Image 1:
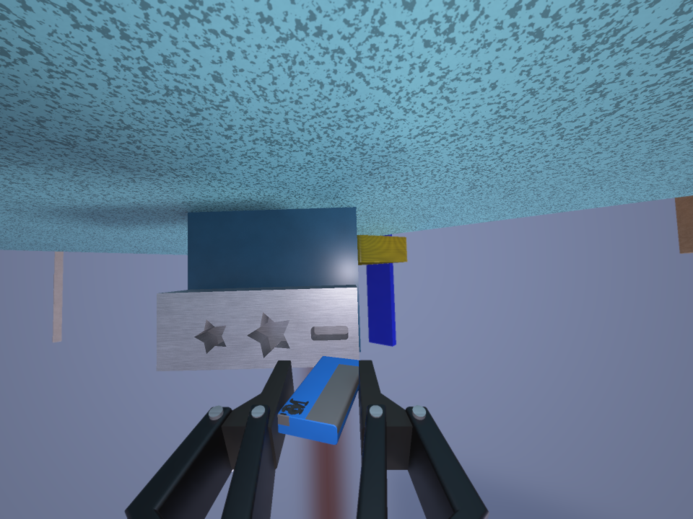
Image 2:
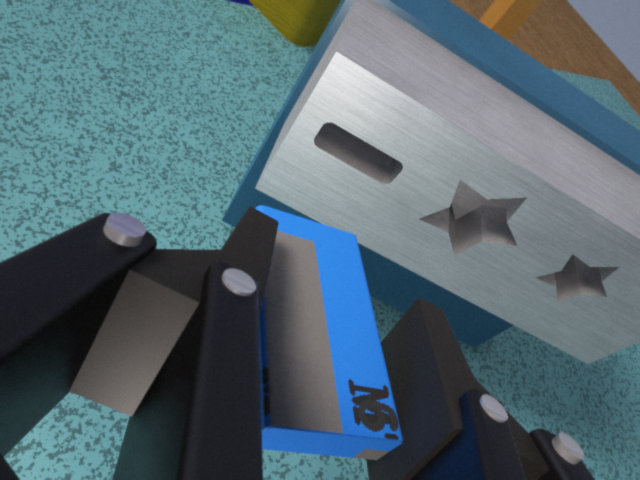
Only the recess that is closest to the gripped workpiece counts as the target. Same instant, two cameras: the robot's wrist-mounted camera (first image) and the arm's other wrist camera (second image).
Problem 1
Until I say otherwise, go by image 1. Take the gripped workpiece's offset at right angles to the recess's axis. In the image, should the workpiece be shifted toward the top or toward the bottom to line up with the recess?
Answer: Toward the top
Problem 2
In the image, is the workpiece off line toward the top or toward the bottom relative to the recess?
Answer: Toward the bottom
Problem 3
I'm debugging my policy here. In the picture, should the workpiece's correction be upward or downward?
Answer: Upward
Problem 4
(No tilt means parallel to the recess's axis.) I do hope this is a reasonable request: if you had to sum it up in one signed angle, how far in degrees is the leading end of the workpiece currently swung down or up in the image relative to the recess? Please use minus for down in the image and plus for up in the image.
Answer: +9°
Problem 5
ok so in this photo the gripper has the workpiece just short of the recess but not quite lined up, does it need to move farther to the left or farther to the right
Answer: farther to the left
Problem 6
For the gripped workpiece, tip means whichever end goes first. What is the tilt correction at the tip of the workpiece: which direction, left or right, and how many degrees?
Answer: Left, 16°
